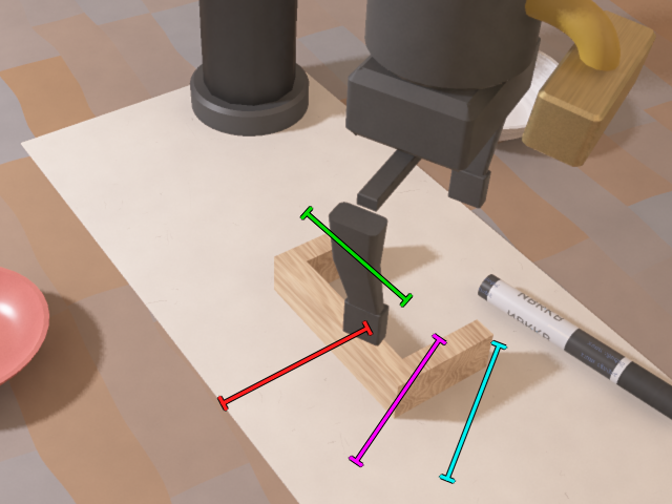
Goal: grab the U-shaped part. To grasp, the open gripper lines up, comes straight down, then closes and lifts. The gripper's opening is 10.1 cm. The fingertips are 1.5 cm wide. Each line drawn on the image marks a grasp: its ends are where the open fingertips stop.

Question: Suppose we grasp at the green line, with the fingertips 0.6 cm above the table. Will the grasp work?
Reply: Yes
